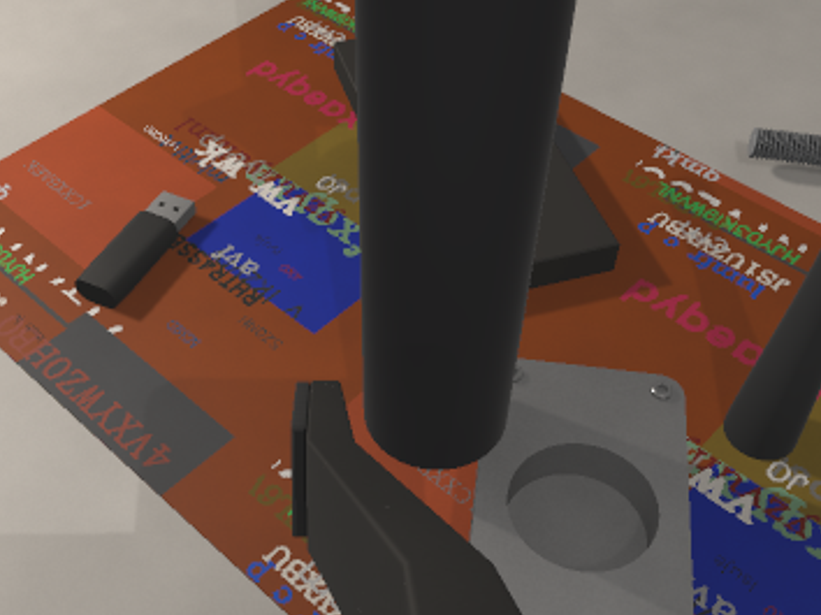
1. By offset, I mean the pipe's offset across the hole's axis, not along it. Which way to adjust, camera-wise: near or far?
Near.
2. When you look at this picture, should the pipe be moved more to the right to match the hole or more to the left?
right
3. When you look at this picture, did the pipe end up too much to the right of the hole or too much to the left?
left
